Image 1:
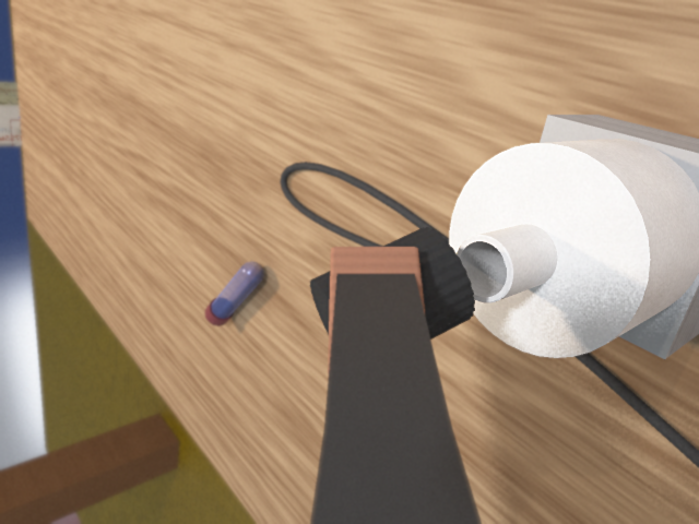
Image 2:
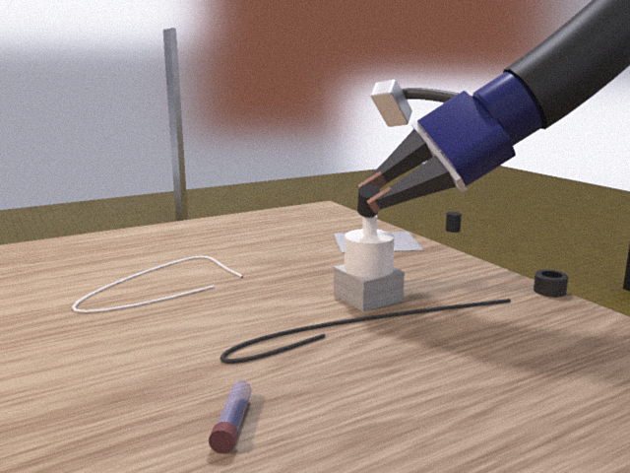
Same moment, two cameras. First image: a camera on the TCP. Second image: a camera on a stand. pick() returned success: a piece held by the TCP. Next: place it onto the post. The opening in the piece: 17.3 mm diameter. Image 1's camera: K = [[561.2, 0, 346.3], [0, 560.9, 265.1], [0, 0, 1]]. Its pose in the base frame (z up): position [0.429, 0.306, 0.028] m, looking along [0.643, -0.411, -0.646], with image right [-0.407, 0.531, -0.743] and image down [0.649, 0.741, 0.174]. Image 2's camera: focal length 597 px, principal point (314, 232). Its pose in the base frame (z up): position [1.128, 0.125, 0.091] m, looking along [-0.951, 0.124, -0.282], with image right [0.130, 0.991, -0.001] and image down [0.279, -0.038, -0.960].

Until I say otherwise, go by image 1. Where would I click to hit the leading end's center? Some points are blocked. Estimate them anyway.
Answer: (444, 273)

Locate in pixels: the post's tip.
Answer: (481, 269)

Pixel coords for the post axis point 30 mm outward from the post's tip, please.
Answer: (391, 296)

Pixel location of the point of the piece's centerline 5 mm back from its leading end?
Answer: (425, 283)

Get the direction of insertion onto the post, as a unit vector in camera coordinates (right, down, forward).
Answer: [0.74, -0.17, 0.65]

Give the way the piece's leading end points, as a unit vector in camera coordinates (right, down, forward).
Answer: [0.88, -0.41, 0.23]

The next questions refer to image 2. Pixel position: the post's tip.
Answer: (370, 215)

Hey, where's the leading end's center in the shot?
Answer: (367, 210)

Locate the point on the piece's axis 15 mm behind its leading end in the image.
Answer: (368, 200)

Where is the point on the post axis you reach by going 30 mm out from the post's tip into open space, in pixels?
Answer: (370, 189)

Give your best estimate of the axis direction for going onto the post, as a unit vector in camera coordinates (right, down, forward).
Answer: [0.00, 0.96, 0.28]

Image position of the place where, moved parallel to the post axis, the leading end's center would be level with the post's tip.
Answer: (367, 216)

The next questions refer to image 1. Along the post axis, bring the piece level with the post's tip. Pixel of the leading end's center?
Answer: (464, 268)

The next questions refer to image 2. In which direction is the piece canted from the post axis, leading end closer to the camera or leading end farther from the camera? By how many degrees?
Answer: 29 degrees farther

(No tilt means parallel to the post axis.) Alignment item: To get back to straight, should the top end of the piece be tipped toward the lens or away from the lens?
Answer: The top end should be tipped 29° away from the lens.

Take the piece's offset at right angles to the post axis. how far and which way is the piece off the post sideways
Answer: 3 mm left

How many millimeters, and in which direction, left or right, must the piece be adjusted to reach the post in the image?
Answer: 3 mm, right

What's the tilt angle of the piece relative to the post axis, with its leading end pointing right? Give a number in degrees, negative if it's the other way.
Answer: -2

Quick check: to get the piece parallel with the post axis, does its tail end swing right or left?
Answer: Left

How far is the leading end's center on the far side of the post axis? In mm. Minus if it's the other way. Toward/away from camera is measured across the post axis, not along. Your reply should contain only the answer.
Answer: -4

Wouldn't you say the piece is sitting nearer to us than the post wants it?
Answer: Yes
